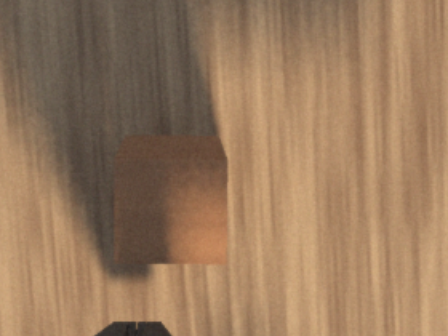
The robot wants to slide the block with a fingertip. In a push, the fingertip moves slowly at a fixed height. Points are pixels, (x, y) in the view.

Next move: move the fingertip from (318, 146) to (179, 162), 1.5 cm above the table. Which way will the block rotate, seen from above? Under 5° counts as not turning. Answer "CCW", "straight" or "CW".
CCW
